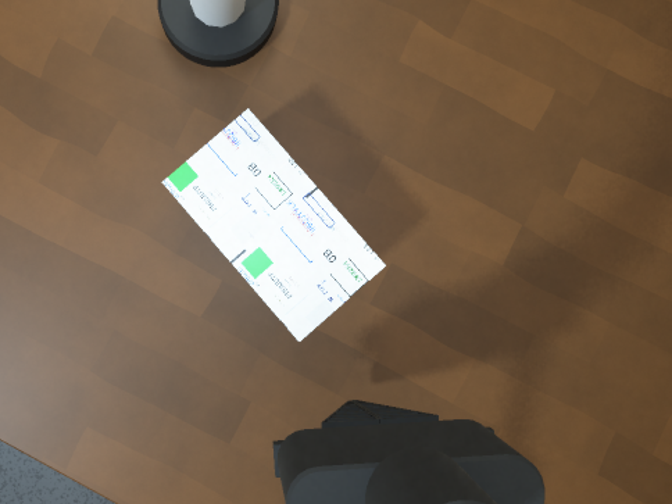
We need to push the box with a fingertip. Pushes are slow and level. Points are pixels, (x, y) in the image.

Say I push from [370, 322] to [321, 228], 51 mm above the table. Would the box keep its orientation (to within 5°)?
No
